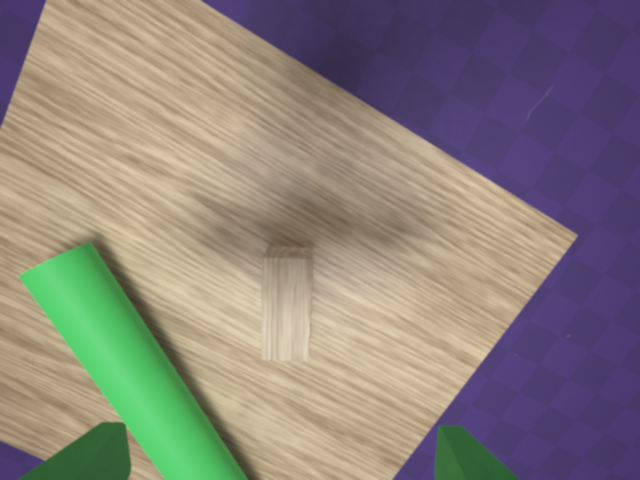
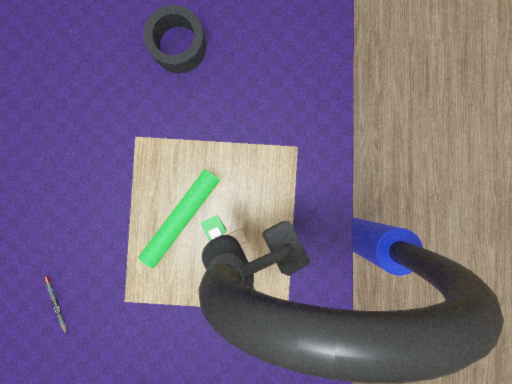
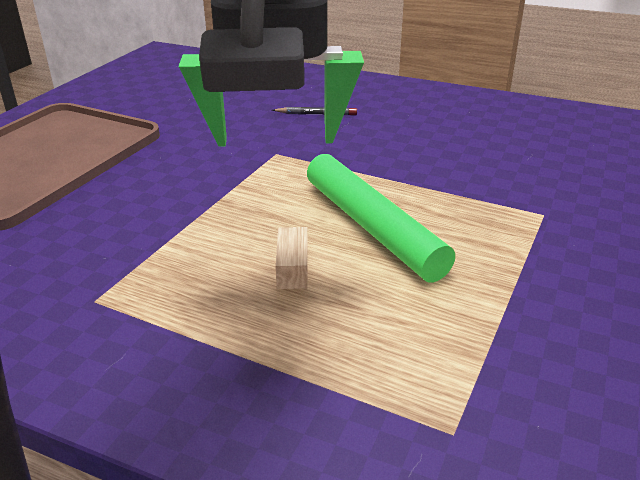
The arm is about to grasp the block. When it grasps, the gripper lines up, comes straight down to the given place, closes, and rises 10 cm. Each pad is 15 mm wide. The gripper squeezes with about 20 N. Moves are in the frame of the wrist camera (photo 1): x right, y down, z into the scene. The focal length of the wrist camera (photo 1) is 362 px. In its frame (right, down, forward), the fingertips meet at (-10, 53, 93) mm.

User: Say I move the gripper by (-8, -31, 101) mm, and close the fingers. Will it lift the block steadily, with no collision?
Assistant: No.

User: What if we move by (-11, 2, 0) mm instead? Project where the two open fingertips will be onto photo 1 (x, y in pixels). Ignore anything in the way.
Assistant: (84, 452) and (391, 455)

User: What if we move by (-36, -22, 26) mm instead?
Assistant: (61, 333) and (300, 335)

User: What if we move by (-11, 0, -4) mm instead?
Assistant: (73, 455) and (395, 459)
